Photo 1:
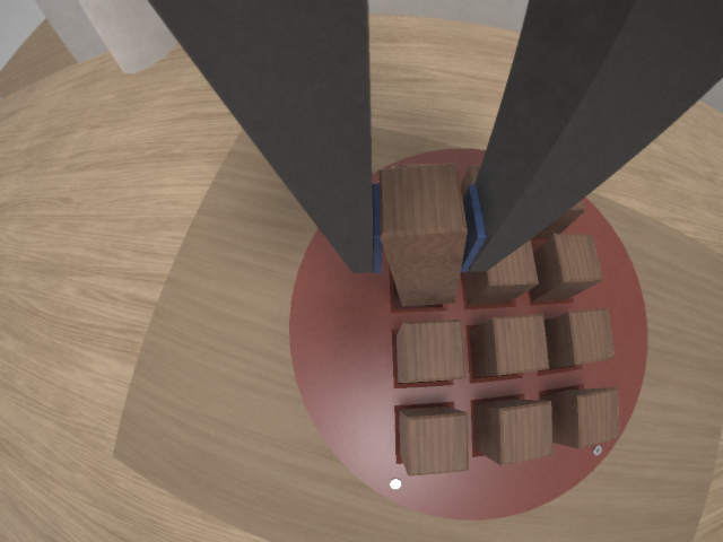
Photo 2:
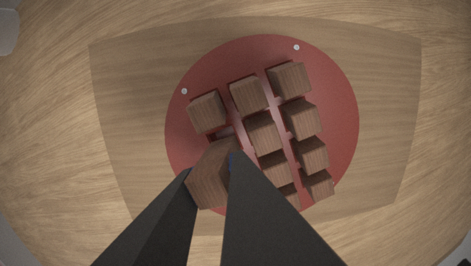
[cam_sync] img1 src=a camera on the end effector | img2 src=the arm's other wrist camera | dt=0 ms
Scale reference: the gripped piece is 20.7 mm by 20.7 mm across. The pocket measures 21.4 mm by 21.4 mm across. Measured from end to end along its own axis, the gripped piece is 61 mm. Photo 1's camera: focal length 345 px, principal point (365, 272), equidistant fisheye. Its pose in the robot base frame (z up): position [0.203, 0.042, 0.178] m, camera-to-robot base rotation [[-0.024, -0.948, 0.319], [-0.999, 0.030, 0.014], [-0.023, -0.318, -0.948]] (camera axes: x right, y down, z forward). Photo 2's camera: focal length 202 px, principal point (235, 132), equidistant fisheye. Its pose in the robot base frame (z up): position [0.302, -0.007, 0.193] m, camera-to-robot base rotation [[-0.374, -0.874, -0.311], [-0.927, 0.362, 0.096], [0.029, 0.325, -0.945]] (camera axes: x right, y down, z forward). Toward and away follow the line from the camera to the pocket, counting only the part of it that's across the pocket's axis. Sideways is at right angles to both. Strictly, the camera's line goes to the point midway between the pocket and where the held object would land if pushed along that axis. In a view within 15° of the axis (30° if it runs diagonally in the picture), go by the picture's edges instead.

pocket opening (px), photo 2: (224, 141)
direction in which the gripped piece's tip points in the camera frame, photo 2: [0.15, -0.32, 0.93]
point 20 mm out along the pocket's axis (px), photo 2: (224, 151)
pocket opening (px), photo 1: (418, 283)
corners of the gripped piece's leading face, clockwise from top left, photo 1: (403, 261), (448, 258), (452, 301), (404, 304)

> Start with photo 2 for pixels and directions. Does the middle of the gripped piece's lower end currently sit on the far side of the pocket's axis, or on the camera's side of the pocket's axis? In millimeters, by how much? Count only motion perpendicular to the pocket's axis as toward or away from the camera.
far side, 1.7 mm

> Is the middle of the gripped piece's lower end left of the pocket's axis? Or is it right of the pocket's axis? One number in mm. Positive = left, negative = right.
-2.9

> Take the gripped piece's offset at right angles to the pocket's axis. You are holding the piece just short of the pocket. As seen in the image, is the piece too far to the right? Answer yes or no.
Yes
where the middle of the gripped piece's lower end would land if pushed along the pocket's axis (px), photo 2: (228, 143)
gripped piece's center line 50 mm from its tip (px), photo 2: (212, 183)
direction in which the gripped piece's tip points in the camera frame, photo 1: [0.19, 0.37, 0.91]

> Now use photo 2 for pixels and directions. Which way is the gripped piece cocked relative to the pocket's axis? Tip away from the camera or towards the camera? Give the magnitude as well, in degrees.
towards, 1°
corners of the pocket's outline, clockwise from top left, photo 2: (208, 135), (231, 126), (241, 148), (218, 156)
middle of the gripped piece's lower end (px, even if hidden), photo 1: (427, 280)

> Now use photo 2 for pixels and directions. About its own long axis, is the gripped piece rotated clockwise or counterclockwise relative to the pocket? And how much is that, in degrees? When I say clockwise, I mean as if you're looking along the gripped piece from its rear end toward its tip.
clockwise, 1°
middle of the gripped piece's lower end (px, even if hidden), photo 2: (228, 149)
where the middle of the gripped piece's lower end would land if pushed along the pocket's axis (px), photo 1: (422, 289)
